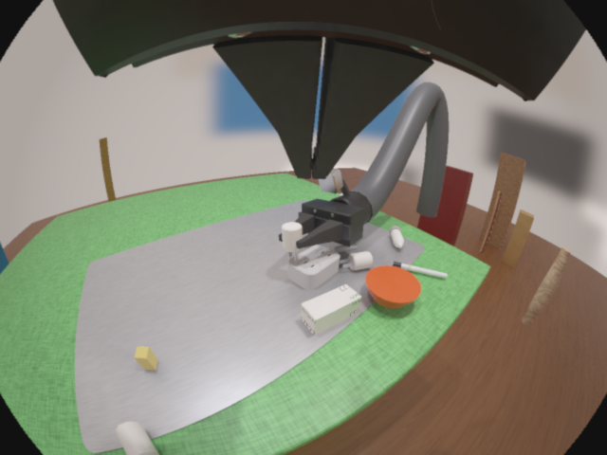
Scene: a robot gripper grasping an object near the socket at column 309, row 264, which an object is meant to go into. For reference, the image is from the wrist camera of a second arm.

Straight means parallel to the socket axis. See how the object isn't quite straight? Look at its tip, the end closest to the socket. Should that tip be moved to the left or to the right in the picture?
Left
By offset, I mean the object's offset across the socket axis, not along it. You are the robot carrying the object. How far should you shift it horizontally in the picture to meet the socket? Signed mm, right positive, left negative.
+22.7 mm
